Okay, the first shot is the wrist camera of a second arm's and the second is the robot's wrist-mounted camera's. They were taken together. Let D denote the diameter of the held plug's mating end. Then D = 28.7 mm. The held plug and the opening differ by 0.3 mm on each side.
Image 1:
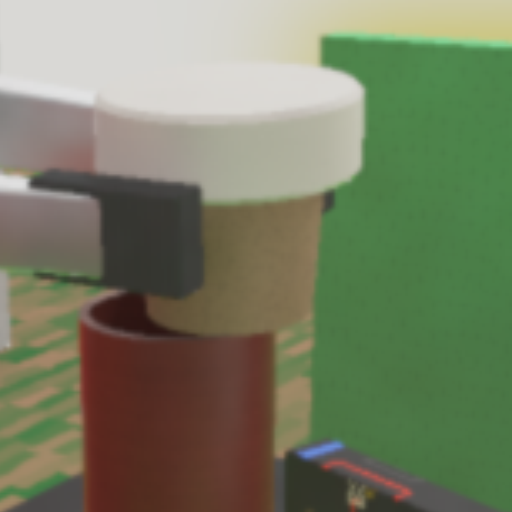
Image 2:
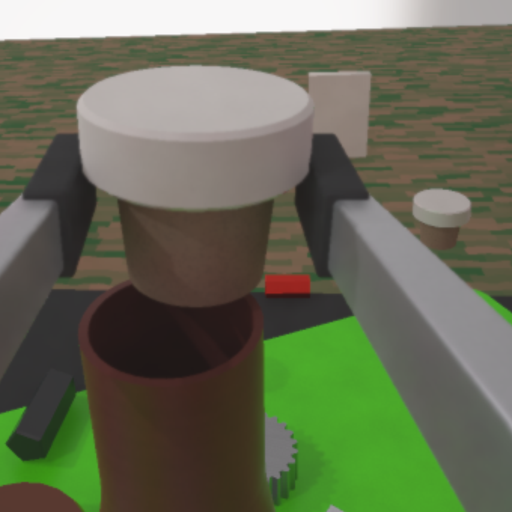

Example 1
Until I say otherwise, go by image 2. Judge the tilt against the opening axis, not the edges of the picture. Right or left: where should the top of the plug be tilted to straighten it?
left

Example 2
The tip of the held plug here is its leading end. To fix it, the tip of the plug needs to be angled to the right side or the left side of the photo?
It needs to be angled to the right side.

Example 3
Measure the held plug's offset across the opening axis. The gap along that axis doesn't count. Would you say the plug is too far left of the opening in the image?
No

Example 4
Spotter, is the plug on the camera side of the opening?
No

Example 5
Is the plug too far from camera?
Yes
